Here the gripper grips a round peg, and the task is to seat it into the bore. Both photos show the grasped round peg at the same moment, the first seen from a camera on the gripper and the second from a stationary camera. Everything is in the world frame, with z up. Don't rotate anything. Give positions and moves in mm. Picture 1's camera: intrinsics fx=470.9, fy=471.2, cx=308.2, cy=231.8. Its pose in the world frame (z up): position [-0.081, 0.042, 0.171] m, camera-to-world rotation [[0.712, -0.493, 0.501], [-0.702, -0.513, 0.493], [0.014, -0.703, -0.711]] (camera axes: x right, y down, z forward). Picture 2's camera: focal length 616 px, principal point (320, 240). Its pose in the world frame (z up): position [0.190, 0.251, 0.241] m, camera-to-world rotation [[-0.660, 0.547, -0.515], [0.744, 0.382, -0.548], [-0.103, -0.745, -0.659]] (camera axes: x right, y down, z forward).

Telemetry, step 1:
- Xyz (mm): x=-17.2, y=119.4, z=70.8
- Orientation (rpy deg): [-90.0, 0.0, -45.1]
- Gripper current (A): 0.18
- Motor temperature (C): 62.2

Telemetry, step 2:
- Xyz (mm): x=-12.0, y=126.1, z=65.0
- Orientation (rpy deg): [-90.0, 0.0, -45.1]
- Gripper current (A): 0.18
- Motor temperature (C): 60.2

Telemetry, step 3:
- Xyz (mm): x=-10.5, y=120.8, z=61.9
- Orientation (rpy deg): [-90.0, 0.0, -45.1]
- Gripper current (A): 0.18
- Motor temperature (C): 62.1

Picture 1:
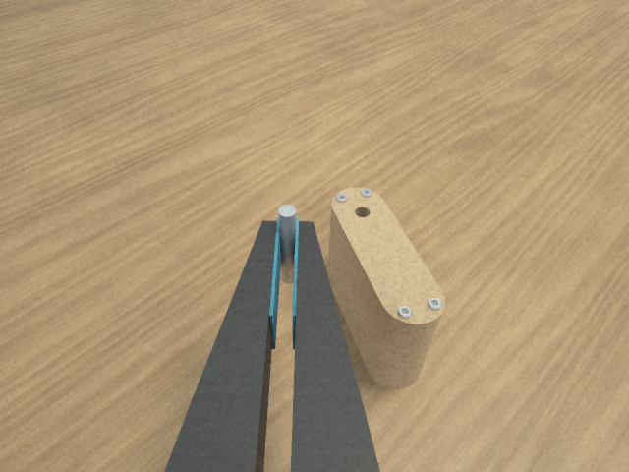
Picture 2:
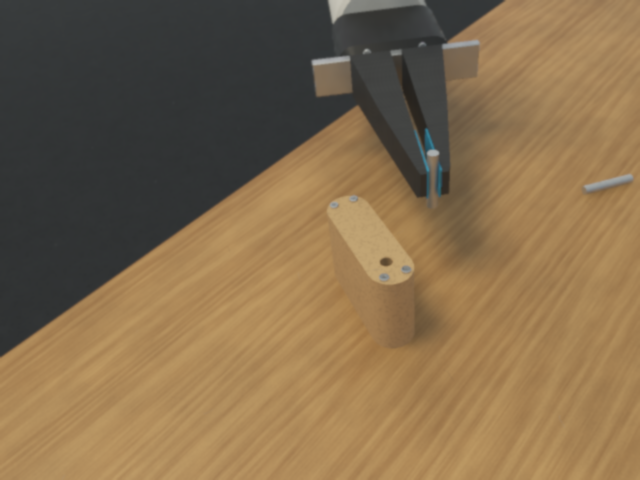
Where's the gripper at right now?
x=-10.5, y=120.8, z=61.9

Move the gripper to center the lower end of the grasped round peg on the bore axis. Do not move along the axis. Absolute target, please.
x=33.8, y=125.9, z=61.9
